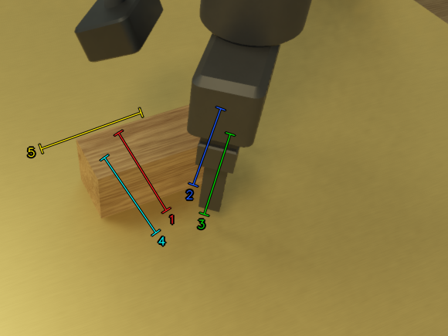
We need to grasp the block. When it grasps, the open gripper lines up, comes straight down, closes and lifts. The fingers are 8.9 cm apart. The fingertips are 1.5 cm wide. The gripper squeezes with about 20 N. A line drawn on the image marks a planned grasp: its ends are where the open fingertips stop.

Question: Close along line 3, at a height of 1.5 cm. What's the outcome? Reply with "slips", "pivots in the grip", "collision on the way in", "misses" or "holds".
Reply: slips
